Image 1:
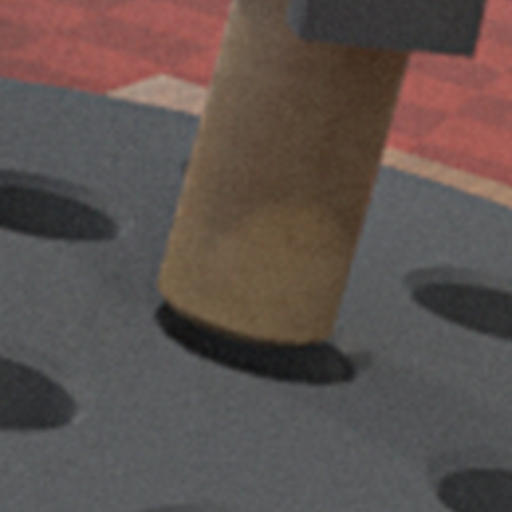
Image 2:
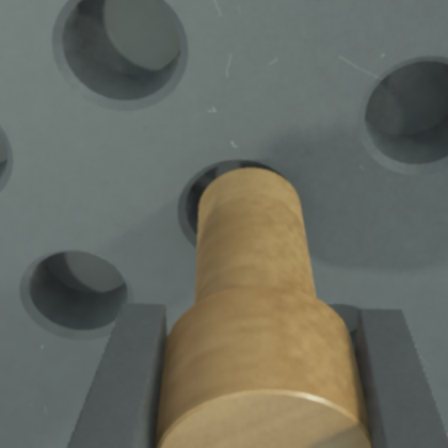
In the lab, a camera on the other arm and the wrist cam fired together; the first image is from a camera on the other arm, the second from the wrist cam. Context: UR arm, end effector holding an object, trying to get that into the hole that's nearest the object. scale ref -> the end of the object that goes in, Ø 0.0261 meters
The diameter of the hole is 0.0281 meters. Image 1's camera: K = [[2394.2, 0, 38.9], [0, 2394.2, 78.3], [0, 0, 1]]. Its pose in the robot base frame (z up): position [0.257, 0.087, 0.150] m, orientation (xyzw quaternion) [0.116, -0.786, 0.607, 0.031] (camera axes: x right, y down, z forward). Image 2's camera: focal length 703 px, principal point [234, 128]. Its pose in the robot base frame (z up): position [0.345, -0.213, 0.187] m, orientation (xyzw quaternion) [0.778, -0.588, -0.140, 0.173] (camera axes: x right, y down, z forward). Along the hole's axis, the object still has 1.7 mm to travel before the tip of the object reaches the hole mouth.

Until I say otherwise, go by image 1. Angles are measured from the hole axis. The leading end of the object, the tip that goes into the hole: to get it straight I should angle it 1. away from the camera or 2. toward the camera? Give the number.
1

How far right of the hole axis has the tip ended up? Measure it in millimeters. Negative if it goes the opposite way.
-4

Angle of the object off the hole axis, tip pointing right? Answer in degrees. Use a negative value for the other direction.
-2.3

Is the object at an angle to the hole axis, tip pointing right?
No

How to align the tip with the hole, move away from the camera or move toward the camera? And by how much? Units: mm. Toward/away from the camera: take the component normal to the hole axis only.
Toward, 2 mm
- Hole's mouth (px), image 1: [263, 337]
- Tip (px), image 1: [242, 316]
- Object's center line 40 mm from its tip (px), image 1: [314, 53]
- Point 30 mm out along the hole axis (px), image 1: [309, 141]
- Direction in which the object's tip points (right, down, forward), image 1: [-0.23, 0.95, 0.22]
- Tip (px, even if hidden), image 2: [249, 207]
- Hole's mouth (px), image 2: [238, 213]
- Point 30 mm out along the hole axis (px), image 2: [237, 286]
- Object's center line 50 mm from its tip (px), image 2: [258, 355]
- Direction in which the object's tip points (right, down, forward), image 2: [-0.02, -0.48, 0.88]
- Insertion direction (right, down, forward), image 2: [0.01, -0.43, 0.90]
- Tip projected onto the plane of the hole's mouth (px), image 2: [249, 203]
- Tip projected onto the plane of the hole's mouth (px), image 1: [240, 327]

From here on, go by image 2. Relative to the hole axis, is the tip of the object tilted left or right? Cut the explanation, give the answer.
Left

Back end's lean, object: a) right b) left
a

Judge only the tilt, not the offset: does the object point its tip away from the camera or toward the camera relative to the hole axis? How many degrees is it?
Toward, 2.9°

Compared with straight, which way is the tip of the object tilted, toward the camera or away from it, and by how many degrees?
Toward the camera, 2.9°
